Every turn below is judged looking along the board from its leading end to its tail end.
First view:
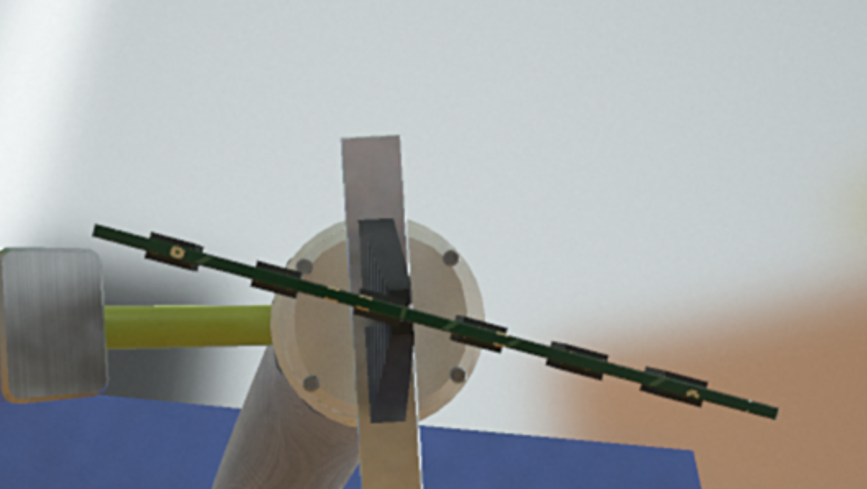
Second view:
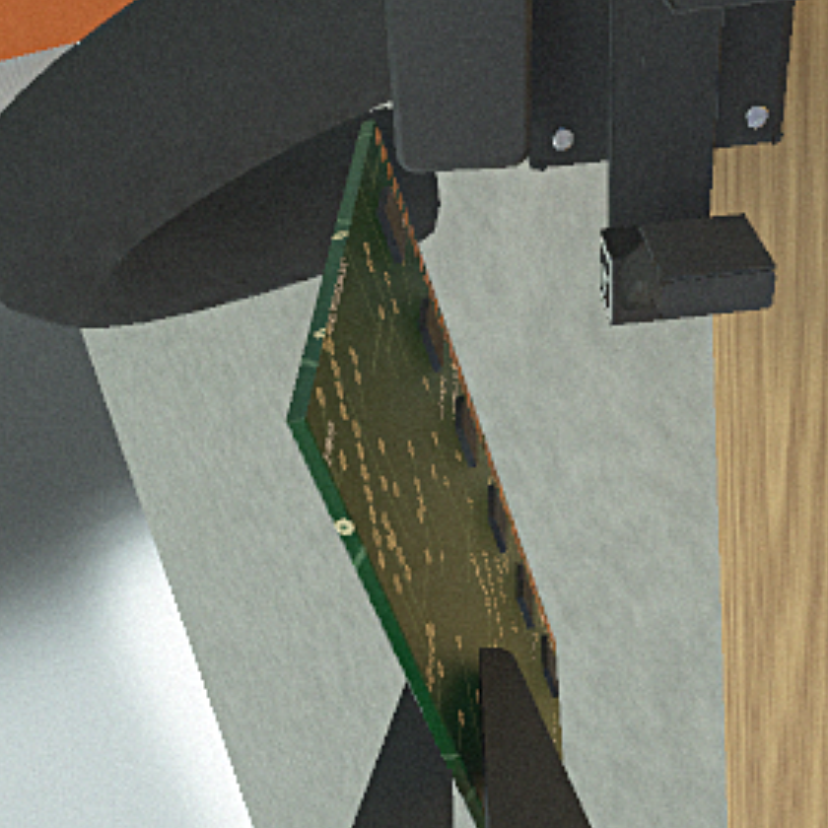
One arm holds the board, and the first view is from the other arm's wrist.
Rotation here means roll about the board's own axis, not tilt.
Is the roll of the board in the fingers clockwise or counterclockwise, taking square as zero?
clockwise
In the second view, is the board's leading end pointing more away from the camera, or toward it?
away
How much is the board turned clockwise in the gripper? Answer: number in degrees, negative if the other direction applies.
18
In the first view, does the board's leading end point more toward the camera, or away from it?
toward
